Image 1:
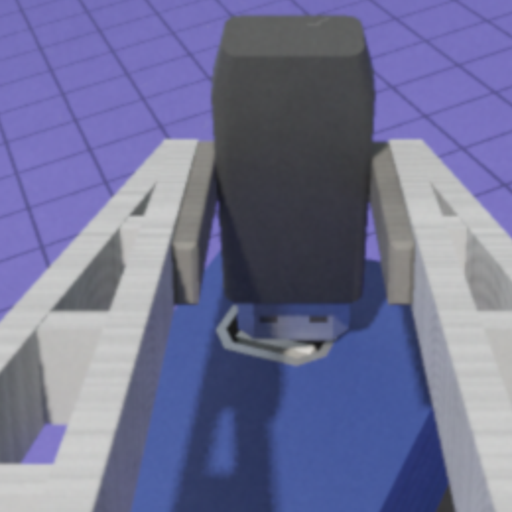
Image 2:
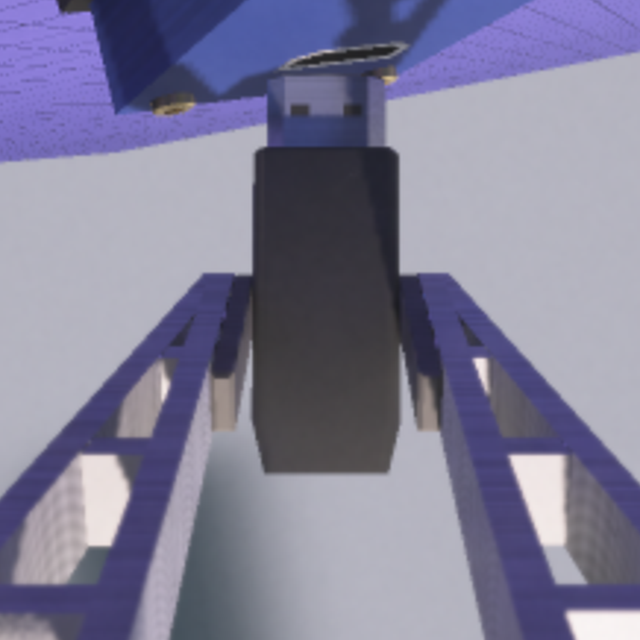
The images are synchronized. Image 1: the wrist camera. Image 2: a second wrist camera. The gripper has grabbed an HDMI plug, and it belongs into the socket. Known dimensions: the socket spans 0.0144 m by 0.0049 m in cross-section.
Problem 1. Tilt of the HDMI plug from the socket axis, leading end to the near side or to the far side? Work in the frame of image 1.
Far side

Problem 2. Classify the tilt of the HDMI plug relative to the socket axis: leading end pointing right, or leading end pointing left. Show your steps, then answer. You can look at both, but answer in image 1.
Leading end at (293, 327)
30 mm back along its center line: (293, 153)
If it were straight, that would be at (232, 141)
The difference has a component of 52.9 px right
At about 9.04 px/mm, that's 52.9 / 9.04 = 5.9 mm
Its rear end leans asin(5.9 / 30) = 11° that way, so its leading end points left
=> Left

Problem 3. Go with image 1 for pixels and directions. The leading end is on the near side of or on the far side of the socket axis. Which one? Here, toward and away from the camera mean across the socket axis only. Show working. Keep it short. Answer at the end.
Image 1: leading end at (293, 327), socket at (273, 336)
Image 2: leading end at (326, 79), socket at (347, 55)
Let g be the gap along the axis, d the offset away from image 1's camera, and s the offset to the right in image 1
s ≈ 2.8 mm
In image 1 it looks 0.3 mm out along the axis: 0.72 g + 0.69 d - 0.01 s = 0.3
In image 2 it looks 2.2 mm out along the axis: 0.98 g + 0.2 d + 0.03 s = 2.2
Solving: g = 2.6 mm, d = -2.3 mm
=> Near side

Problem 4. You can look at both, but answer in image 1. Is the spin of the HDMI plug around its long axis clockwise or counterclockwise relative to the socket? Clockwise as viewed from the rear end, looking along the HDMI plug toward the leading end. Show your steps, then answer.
Across its leading end, its midline runs from (238, 327) to (348, 326)
Matched to the socket, that would run from (245, 307) to (343, 347)
So it's rolled about 27° counterclockwise
=> Counterclockwise
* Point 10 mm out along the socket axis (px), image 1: (254, 281)
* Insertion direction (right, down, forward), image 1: [0.23, 0.78, 0.58]
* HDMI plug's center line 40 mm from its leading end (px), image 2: (326, 418)
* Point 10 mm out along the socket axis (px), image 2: (366, 136)
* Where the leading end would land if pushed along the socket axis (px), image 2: (321, 58)
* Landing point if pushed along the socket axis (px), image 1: (298, 340)

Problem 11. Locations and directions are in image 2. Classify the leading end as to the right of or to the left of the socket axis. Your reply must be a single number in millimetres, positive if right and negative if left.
-3.2

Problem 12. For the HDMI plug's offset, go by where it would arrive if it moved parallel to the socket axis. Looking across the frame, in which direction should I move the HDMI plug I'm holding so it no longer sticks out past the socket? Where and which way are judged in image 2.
To the right.
